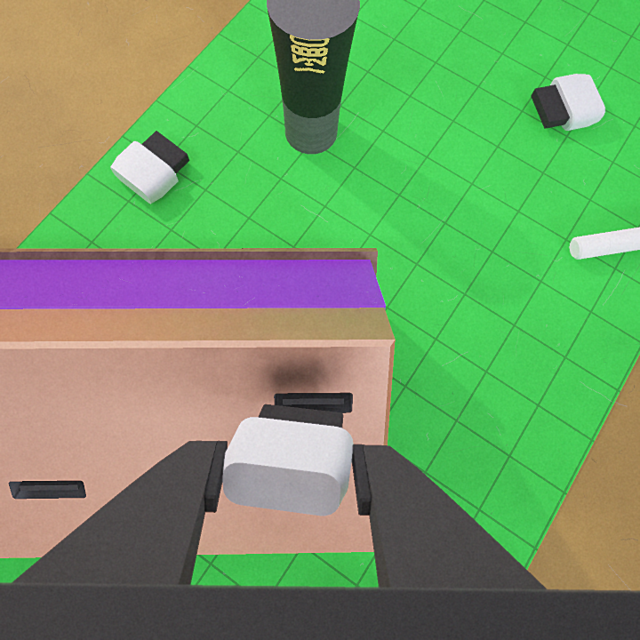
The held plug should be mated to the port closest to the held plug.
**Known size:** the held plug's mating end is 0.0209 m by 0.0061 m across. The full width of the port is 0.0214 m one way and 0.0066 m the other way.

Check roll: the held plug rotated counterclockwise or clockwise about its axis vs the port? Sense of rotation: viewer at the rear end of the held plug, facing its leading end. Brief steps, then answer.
Across its leading end, its midline runs from (263, 413) to (342, 422)
Matched to the port, that would run from (263, 415) to (343, 421)
So it's rolled about 2° clockwise
Final answer: Clockwise
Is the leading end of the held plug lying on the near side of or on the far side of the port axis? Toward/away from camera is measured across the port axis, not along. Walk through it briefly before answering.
Leading end at (302, 418), port at (313, 403)
Gap along the axis ≈ 8.0 mm
Pushed straight in, it lands at (302, 401)
Its miss has a component of 2.4 px to the near side
Scale that way ≈ 3.11 px/mm
Offset = 2.4 / 3.11 = 0.8 mm
Final answer: Near side
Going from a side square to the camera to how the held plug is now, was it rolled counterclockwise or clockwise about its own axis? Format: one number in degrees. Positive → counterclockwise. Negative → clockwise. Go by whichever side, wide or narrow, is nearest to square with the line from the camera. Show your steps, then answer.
Across its leading end, its midline runs from (263, 413) to (342, 422)
Square to the camera, that would run from (264, 406) to (341, 430)
So it's rolled about 12° counterclockwise
Final answer: 12
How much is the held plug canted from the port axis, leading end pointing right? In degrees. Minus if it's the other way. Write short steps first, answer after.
Leading end at (302, 418)
20 mm back along its center line: (288, 464)
If it were straight, that would be at (302, 469)
The difference has a component of 14.0 px left
At about 4.45 px/mm, that's 14.0 / 4.45 = 3.1 mm
Its rear end leans asin(3.1 / 20) = 9° that way, so its leading end points right
Final answer: 9
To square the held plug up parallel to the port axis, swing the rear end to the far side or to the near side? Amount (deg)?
4° to the far side
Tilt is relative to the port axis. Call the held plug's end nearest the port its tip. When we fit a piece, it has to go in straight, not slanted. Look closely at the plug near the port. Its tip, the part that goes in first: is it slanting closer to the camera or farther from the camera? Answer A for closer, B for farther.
B
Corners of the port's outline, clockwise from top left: (273, 393), (353, 392), (352, 413), (274, 413)
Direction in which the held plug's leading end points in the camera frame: [0.13, -0.35, 0.93]
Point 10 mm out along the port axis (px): (314, 425)
